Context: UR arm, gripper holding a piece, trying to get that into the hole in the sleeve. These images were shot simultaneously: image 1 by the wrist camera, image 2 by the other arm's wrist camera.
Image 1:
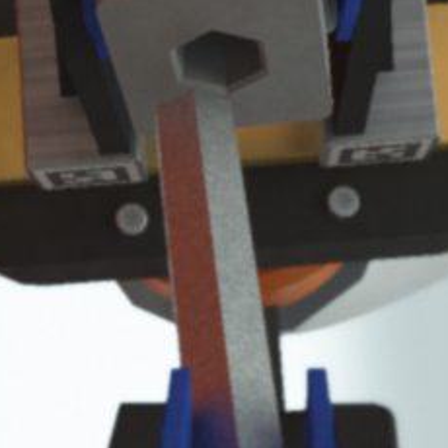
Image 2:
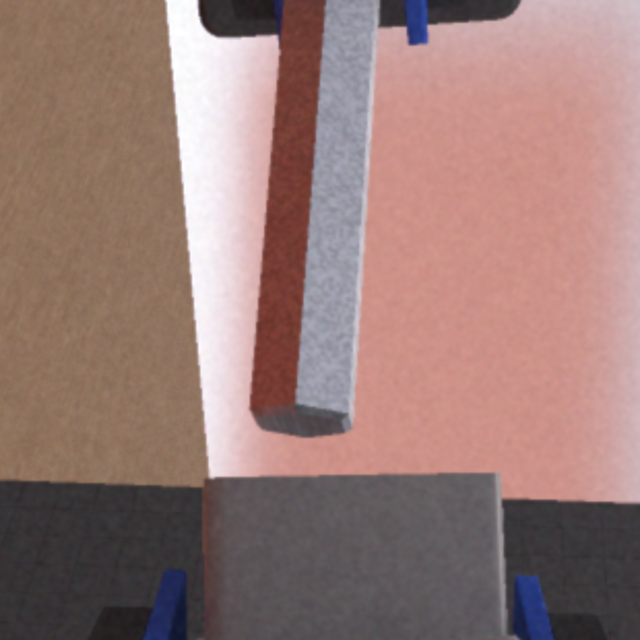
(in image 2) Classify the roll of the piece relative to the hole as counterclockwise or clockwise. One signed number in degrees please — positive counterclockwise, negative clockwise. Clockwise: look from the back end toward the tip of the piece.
-10
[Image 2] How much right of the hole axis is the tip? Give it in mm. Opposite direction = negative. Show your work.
Tip at (301, 425), hole at (341, 486)
Gap along the axis ≈ 4.6 mm
Pushed straight in, it lands at (302, 484)
Its miss has a component of 39.5 px left
Scale that way ≈ 12.68 px/mm
Offset = 39.5 / 12.68 = 3.1 mm
=> -3.1
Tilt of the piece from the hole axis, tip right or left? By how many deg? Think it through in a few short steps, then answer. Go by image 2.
Tip at (301, 425)
30 mm back along its center line: (326, 82)
If it were straight, that would be at (294, 60)
The difference has a component of 31.6 px right
At about 12.01 px/mm, that's 31.6 / 12.01 = 2.6 mm
Its back end leans asin(2.6 / 30) = 5° that way, so its tip points left
=> 5° left
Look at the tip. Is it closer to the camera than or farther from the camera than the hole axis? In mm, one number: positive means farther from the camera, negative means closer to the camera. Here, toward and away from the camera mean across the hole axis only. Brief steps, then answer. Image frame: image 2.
Image 2: tip at (301, 425), hole at (341, 486)
Image 1: tip at (192, 116), hole at (219, 63)
Let g be the gap along the axis, d the offset away from image 2's camera, and s the offset to the right in image 2
s ≈ -3.1 mm
In image 2 it looks 4.8 mm out along the axis: 1.0 g - 0.07 d = 4.8
In image 1 it looks 5.4 mm out along the axis: 0.79 g - 0.61 d - 0.03 s = 5.4
Solving: g = 4.6 mm, d = -2.7 mm
=> -2.7
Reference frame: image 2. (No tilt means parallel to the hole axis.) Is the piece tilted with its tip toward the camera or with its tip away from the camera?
It's tilted 9° with its tip toward the camera.
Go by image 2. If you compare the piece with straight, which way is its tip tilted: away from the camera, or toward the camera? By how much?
Toward the camera, 9 degrees
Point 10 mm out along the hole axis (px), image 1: (222, 141)
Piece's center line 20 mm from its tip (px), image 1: (211, 264)
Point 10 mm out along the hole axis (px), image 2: (338, 362)
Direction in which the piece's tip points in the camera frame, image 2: [-0.06, 0.94, -0.33]
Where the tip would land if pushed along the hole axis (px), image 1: (192, 81)
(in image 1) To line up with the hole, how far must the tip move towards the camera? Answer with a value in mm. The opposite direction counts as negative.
2.9
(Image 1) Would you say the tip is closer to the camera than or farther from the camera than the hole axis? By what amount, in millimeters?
2.9 mm farther
